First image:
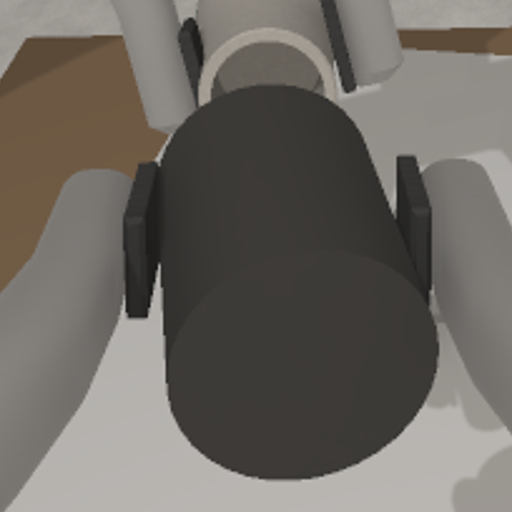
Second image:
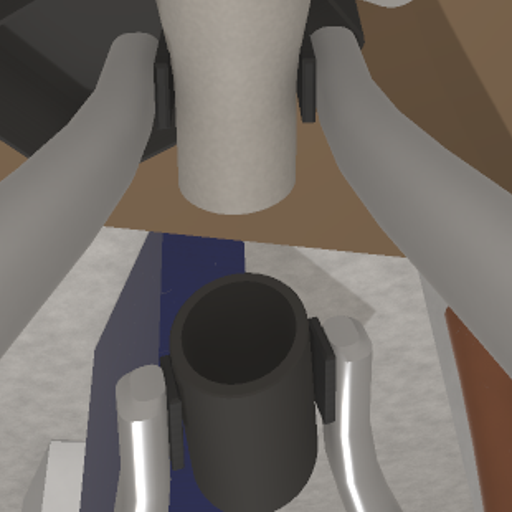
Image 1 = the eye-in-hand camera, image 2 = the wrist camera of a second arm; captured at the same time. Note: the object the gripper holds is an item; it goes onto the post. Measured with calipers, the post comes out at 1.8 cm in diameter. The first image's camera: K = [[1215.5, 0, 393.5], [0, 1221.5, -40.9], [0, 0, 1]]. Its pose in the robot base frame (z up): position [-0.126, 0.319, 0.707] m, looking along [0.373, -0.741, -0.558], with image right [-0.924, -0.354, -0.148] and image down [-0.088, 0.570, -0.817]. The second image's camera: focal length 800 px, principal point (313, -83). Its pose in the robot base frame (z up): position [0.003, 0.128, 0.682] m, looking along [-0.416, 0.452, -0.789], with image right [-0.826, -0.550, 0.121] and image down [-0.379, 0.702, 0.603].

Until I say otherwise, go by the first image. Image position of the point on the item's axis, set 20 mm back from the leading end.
(288, 290)
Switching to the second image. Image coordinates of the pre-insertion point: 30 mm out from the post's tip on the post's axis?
(240, 338)
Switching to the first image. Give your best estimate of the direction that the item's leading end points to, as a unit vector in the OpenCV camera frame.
[-0.21, -0.33, 0.92]
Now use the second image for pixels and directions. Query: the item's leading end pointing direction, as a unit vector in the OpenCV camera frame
[-0.05, -0.90, -0.43]
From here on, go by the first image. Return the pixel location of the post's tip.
(268, 96)
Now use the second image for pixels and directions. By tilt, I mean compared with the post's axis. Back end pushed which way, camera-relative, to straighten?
Toward the camera.
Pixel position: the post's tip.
(237, 179)
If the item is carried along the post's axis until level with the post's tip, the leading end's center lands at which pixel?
(236, 179)
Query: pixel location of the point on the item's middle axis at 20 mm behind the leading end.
(249, 407)
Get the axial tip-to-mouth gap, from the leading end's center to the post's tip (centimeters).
2.82
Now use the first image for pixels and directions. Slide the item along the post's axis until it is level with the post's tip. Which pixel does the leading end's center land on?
(266, 96)
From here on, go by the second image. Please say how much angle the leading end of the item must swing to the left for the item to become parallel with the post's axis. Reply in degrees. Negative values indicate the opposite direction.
-4.5
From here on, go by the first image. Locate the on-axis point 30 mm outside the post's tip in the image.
(266, 186)
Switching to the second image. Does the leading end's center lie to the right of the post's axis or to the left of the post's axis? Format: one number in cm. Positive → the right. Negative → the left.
-0.02
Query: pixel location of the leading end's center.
(239, 329)
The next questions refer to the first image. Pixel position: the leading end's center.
(264, 180)
